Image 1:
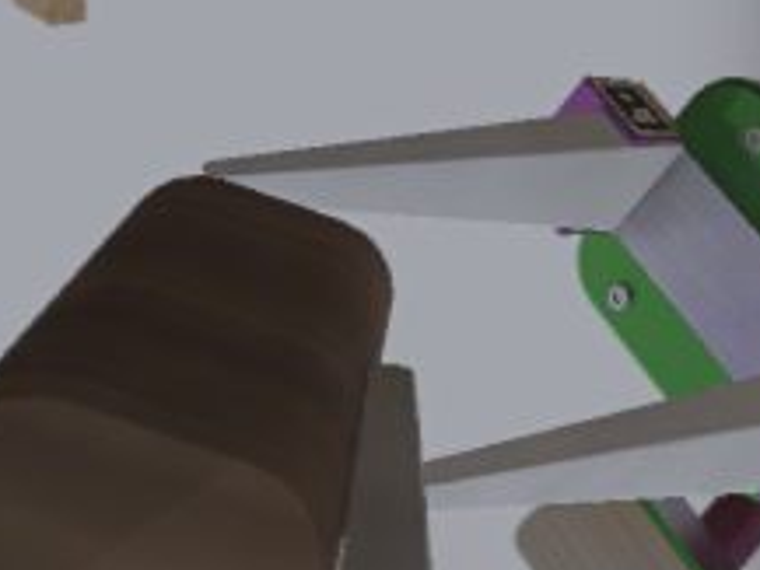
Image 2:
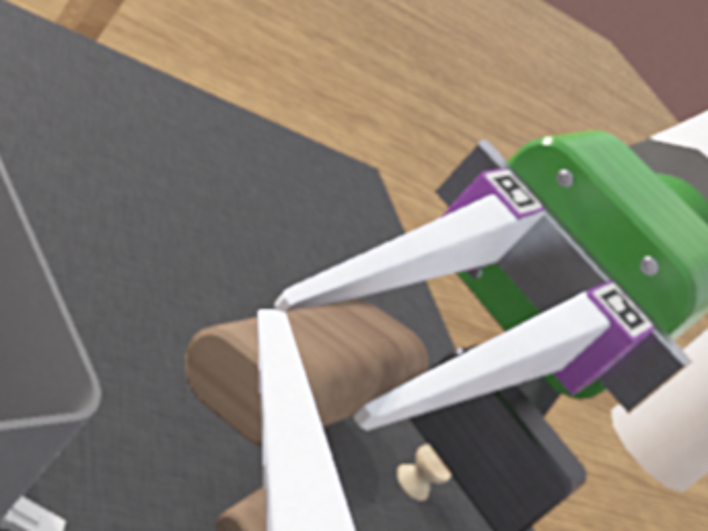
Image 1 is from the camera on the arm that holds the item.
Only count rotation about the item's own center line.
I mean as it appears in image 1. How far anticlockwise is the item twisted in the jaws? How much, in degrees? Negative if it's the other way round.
-20
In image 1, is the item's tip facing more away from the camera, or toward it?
Away
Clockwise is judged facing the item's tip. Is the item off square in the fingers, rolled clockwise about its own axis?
No
